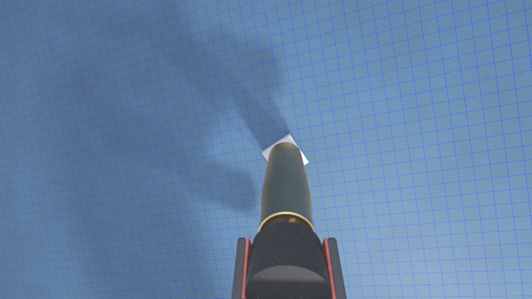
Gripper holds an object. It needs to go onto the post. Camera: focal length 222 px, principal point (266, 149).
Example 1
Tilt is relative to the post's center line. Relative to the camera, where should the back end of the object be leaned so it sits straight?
Toward the camera
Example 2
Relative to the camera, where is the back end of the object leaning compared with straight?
Away from the camera
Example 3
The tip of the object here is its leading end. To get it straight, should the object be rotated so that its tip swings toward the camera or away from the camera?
Away from the camera
